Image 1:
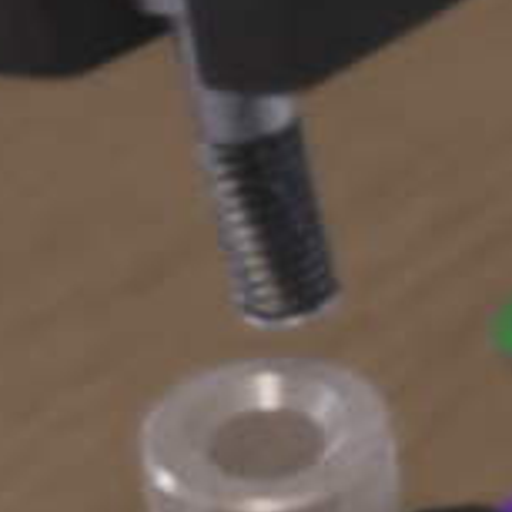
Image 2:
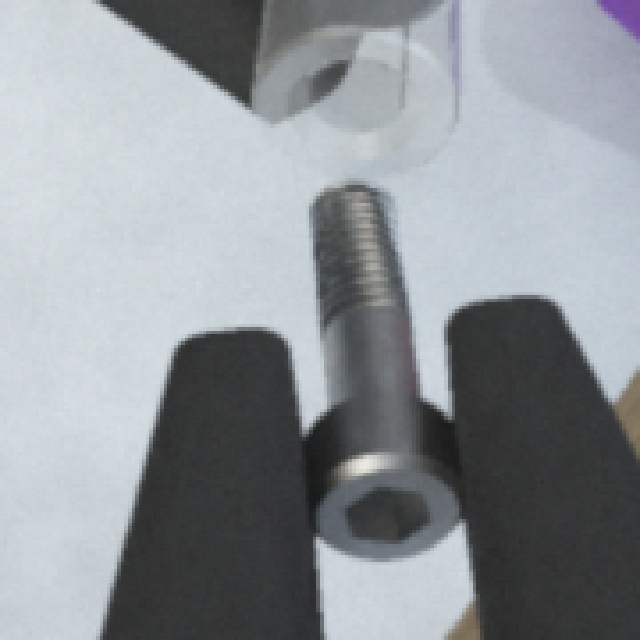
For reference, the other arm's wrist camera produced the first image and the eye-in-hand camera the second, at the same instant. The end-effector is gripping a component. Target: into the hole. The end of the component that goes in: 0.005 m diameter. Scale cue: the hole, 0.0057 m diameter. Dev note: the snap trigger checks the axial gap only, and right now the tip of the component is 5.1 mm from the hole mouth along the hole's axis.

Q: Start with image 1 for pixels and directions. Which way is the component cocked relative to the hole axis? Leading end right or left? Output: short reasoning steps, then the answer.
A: Leading end at (291, 303)
10 mm back along its center line: (244, 113)
If it were straight, that would be at (271, 116)
The difference has a component of 25.9 px left
At about 22.03 px/mm, that's 25.9 / 22.03 = 1.2 mm
Its tail end leans asin(1.2 / 10) = 7° that way, so its leading end points right
Final answer: Right
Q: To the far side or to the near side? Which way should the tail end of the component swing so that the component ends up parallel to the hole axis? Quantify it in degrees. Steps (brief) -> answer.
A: Leading end at (291, 303)
10 mm back along its center line: (244, 113)
If it were straight, that would be at (271, 116)
The difference has a component of 7.3 px to the far side
At about 10.03 px/mm, that's 7.3 / 10.03 = 0.7 mm
Its tail end leans asin(0.7 / 10) = 4° that way, so its leading end points to the near side
Final answer: Near side, 4 degrees
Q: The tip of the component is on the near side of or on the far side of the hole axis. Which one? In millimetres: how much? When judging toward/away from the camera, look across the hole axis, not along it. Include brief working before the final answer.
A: Image 1: leading end at (291, 303), hole at (265, 424)
Image 2: leading end at (352, 209), hole at (355, 109)
Let g be the gap along the axis, d the offset away from image 1's camera, and s the offset to the right in image 1
s ≈ 1.9 mm
In image 1 it looks 5.4 mm out along the axis: 0.81 g + 0.59 d - 0.01 s = 5.4
In image 2 it looks 0.3 mm across the axis (right is positive): 0.72 d - 0.7 s = 0.3
Solving: g = 5.0 mm, d = 2.3 mm
Final answer: Far side, 2.3 mm
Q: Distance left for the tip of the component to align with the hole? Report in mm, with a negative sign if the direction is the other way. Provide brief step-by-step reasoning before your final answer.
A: Leading end at (291, 303), hole at (265, 424)
Gap along the axis ≈ 5.1 mm
Pushed straight in, it lands at (300, 392)
Its miss has a component of 38.7 px right
Scale that way ≈ 20.87 px/mm
Offset = 38.7 / 20.87 = 1.9 mm
Final answer: 1.9
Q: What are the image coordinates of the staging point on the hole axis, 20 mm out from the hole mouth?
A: (220, 43)
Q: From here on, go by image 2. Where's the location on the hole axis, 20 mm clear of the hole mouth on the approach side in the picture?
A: (333, 384)
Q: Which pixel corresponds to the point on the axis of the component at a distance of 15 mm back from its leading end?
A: (376, 419)
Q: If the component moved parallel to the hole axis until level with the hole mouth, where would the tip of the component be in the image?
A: (357, 146)
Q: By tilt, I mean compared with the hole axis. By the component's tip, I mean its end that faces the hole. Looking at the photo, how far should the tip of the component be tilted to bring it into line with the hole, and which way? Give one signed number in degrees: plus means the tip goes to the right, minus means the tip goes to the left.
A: 8°
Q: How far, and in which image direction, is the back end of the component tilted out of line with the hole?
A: 8° to the right
